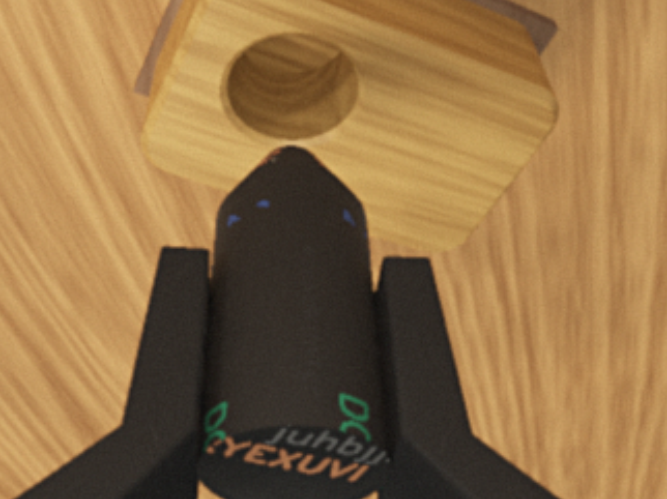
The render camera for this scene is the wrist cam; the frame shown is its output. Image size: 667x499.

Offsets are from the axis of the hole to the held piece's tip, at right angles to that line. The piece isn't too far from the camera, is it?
Yes, it is.
